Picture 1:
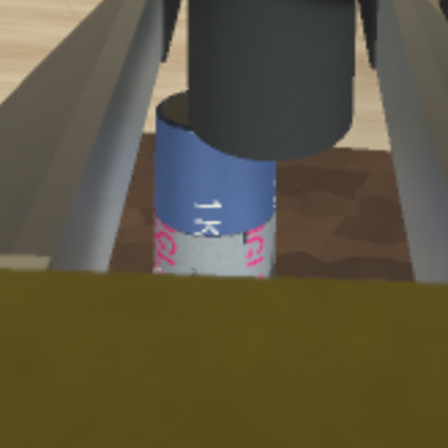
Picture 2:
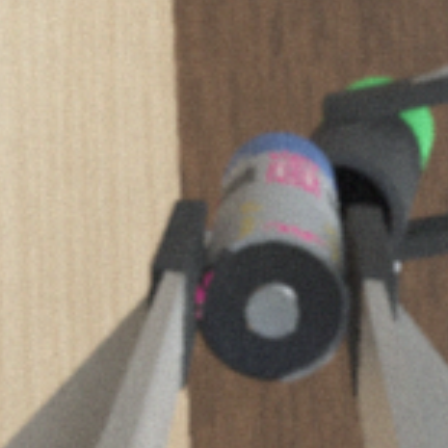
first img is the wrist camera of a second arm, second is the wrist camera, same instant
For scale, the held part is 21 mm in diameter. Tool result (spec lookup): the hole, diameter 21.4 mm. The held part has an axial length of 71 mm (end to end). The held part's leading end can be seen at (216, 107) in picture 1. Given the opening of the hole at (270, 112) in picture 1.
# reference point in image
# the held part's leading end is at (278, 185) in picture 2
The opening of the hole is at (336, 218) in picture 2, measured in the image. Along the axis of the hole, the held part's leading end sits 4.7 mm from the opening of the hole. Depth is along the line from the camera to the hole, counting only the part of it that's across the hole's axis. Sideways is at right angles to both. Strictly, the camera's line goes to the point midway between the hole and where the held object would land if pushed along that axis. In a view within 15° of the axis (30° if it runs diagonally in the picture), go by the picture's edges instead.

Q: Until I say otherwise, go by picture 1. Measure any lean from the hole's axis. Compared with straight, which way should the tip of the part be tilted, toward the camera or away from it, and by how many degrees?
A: Toward the camera, 11°

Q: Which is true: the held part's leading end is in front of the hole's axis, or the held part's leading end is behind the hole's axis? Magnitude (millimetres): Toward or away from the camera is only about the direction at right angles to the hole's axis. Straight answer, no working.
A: 9.1 mm behind

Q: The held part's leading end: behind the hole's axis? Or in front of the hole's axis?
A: Behind

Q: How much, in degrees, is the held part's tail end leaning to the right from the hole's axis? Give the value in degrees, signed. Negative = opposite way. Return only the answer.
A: 0

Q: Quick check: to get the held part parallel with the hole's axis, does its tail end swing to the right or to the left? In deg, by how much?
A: 0°

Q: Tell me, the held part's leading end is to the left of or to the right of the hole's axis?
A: Left

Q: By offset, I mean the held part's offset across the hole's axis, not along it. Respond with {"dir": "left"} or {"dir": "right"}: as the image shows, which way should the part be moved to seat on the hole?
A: {"dir": "right"}
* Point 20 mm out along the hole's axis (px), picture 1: (269, 217)
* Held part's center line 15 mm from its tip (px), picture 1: (215, 191)
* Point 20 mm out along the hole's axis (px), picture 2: (319, 251)
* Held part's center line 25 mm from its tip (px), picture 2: (276, 219)
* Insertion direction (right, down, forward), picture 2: [0.18, -0.18, 0.97]
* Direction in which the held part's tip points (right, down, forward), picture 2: [0.00, -0.14, 0.99]
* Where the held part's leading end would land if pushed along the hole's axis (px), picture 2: (282, 179)
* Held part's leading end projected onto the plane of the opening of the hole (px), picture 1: (216, 83)

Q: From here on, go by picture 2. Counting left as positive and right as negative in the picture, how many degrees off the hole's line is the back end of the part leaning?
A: -8°

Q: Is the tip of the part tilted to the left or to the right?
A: The tip is tilted to the left.
